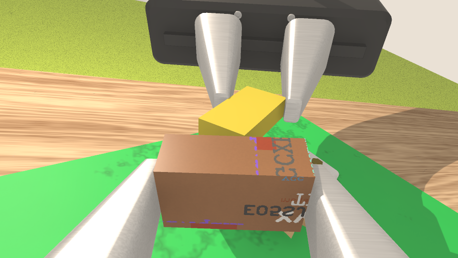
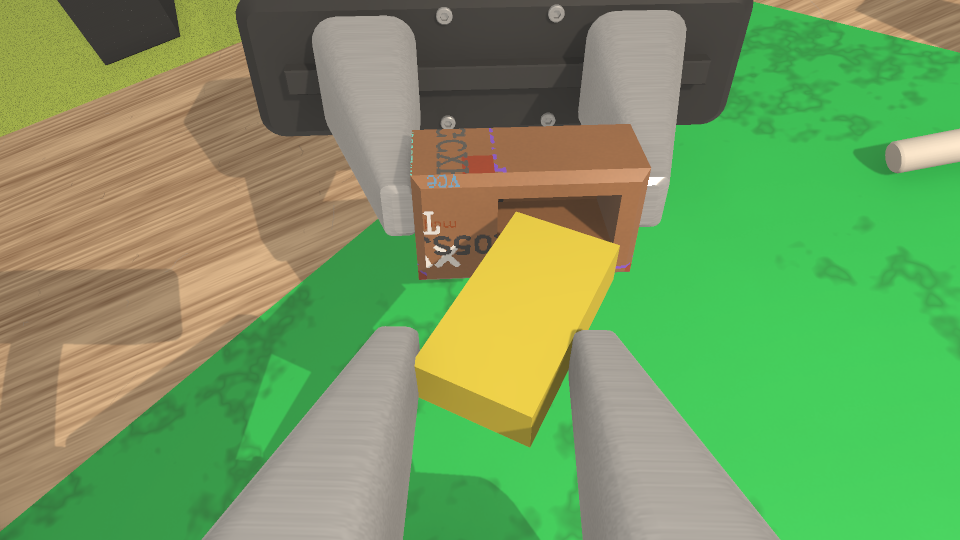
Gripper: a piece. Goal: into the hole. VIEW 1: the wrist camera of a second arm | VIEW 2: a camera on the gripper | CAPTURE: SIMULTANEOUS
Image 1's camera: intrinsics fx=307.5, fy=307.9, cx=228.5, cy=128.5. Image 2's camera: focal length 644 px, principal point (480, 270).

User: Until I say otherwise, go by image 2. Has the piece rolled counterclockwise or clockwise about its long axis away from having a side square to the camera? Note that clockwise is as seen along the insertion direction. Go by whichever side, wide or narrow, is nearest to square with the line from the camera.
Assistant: counterclockwise

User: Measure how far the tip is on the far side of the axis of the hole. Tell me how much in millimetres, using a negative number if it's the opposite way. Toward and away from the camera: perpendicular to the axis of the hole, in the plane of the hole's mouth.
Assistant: -2

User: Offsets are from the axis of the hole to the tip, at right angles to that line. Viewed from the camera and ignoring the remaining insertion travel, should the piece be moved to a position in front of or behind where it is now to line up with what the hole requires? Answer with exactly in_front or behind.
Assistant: behind

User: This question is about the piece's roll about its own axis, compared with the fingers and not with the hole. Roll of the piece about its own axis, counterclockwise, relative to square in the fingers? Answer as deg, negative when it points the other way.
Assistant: 1.2

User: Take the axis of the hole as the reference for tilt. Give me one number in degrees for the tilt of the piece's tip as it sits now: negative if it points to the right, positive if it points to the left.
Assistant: -31.2°

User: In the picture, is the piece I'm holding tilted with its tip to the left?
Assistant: No

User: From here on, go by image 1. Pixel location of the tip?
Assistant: (220, 136)

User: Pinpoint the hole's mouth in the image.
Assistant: (218, 156)

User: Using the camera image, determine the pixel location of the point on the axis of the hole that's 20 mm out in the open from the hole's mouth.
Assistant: (220, 126)

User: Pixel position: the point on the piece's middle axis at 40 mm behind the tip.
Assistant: (262, 102)

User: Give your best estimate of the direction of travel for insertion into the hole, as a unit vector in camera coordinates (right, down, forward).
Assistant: [-0.03, 0.62, -0.79]

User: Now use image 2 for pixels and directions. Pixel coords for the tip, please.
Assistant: (564, 245)

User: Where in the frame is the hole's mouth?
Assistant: (557, 223)

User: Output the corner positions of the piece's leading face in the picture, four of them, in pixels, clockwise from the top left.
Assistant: (516, 211), (620, 245), (613, 279), (515, 245)

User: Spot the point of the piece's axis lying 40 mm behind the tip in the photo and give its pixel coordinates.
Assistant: (477, 393)

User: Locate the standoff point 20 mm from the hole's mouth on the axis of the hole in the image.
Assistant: (572, 284)

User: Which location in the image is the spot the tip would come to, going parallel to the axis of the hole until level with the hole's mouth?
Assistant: (557, 216)

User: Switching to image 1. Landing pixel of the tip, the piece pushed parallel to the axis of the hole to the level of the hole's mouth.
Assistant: (218, 153)
